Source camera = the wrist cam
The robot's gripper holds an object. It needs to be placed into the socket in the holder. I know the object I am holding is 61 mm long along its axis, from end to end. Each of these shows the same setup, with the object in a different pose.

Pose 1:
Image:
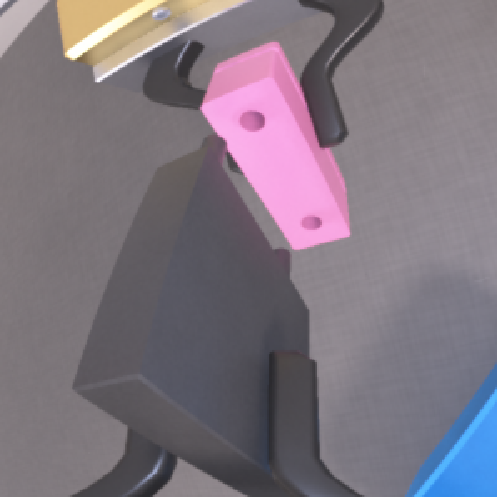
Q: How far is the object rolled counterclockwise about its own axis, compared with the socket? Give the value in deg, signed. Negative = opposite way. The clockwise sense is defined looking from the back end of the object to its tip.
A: -1

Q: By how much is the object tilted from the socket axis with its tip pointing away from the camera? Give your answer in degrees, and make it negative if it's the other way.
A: +5

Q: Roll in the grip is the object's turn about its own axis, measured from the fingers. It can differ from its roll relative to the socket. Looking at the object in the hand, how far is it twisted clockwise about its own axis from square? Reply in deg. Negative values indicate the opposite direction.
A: -23

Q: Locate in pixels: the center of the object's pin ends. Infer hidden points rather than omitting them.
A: [251, 203]

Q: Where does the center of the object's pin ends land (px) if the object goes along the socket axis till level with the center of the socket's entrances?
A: [253, 181]

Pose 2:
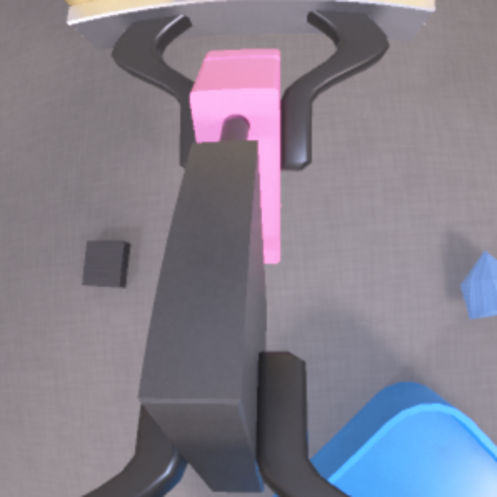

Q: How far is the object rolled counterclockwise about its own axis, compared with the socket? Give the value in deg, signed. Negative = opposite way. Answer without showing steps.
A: 0

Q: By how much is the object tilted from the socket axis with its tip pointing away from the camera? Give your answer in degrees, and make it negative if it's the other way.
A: 0

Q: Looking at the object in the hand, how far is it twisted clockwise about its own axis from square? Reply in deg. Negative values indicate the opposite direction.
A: 0

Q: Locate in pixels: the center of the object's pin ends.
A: [241, 192]

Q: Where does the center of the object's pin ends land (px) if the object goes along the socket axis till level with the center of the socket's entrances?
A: [241, 190]

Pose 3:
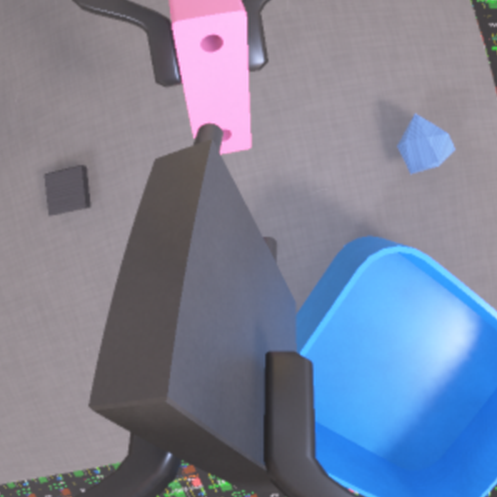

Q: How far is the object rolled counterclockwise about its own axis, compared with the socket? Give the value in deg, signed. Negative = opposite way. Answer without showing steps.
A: +17

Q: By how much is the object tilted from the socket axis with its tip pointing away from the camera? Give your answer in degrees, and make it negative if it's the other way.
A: +16

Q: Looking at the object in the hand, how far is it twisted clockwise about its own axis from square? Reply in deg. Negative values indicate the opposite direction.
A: -17

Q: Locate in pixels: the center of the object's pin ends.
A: [241, 192]

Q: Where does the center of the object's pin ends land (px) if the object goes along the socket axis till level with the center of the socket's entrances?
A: [217, 93]
